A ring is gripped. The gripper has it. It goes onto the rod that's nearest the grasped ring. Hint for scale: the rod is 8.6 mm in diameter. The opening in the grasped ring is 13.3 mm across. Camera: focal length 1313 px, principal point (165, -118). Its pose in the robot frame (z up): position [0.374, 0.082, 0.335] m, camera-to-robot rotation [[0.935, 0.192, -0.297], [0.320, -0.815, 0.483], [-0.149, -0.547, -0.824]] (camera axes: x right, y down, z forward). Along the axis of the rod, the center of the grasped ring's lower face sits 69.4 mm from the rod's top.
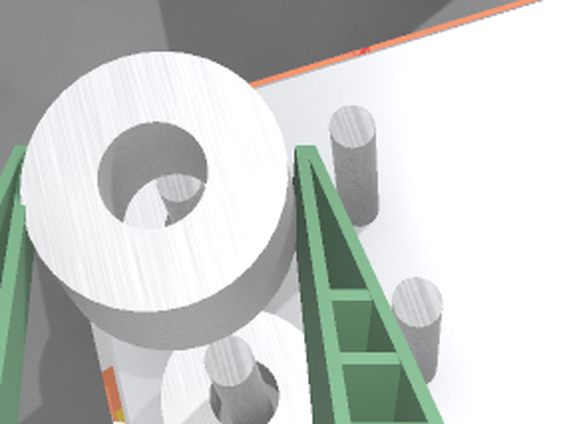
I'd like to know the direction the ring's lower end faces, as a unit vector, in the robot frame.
[0.00, 0.00, -1.00]

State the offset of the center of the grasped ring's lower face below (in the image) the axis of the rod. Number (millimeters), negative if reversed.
-0.5

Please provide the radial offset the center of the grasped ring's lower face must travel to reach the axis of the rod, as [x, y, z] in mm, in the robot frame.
[-0.3, -0.6, 0.0]

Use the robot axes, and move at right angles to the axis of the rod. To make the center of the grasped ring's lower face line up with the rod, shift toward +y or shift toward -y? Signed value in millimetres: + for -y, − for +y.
0.6

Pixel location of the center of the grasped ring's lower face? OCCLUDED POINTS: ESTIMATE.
(174, 223)

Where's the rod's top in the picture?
(228, 360)

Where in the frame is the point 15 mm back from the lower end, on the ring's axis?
(155, 181)

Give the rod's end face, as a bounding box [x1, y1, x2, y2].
[204, 335, 253, 386]

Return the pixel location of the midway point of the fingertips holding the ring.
(165, 174)

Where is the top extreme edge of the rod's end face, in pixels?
(228, 334)

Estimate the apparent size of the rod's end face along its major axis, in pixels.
52 px

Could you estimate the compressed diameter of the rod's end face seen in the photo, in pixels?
49 px

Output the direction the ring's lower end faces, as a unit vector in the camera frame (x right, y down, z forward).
[0.15, 0.55, 0.82]

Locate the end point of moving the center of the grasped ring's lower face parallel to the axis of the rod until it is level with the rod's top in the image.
(231, 357)

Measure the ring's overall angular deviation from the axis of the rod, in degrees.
0 degrees
